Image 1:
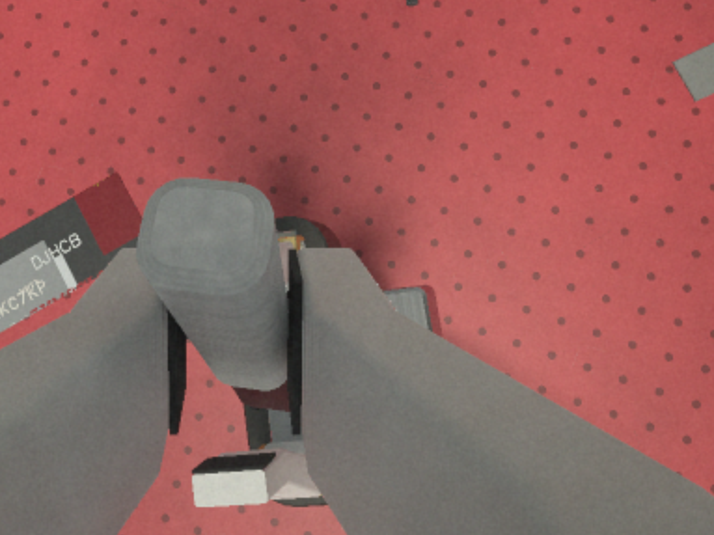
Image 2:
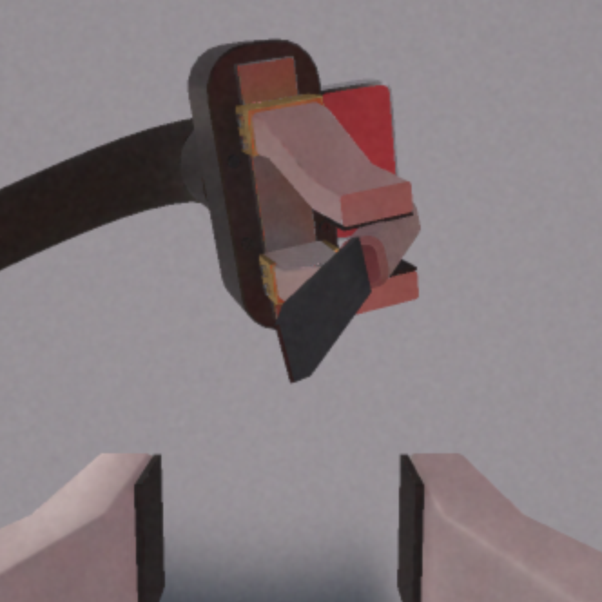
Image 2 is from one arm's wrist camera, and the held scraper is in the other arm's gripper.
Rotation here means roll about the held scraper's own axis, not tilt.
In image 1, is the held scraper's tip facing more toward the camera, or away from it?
Away

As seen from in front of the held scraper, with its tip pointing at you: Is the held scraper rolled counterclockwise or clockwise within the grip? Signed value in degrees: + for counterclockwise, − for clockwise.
8

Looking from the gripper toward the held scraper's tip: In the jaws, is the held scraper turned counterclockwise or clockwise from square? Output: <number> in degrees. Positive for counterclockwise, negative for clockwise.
-8
